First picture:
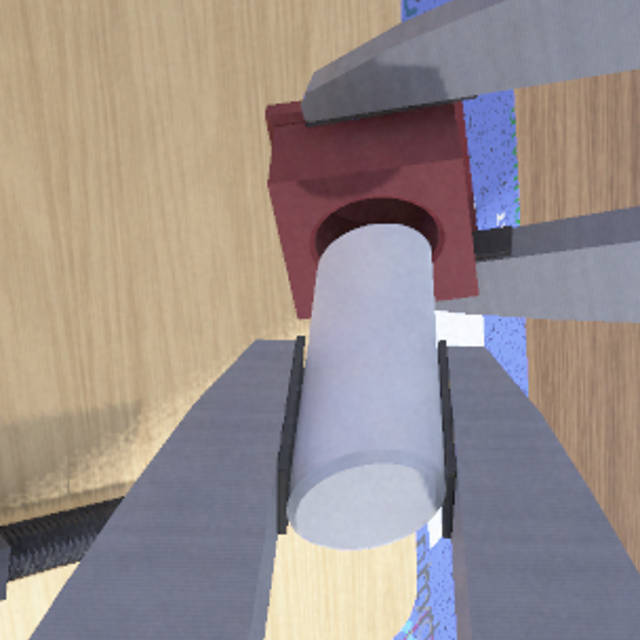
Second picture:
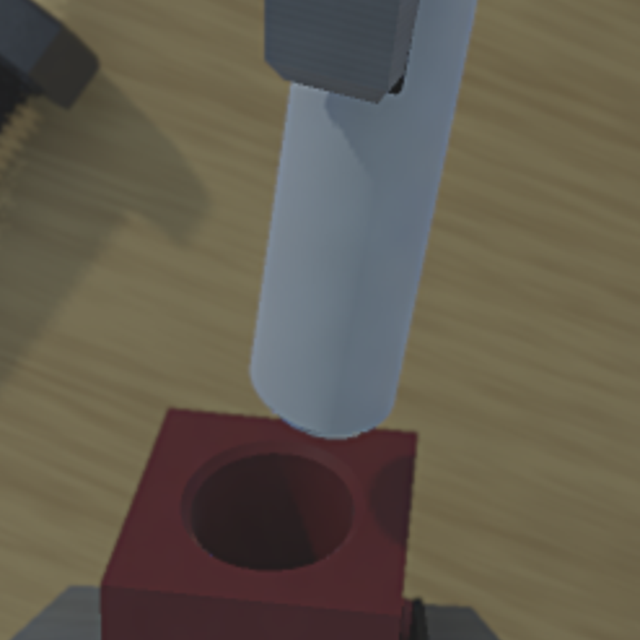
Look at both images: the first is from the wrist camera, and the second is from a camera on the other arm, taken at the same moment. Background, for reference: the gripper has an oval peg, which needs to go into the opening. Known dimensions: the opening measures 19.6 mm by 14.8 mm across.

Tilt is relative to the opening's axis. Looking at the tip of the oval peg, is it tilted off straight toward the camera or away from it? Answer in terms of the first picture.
Away
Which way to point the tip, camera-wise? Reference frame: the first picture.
Toward the camera.
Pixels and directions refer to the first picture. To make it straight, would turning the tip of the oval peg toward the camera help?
Yes
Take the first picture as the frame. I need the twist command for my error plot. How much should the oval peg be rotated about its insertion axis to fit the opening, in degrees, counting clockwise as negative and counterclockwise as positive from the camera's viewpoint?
-12°
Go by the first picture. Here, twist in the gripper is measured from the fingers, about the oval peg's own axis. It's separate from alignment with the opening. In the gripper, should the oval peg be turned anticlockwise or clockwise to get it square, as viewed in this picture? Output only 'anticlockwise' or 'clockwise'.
clockwise
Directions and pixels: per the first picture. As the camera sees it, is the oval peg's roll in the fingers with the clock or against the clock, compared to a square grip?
against the clock
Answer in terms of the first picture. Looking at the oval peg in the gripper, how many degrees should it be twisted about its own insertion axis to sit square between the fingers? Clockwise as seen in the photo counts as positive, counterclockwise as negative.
22°
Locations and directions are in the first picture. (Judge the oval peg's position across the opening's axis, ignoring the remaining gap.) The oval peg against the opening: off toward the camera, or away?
toward the camera
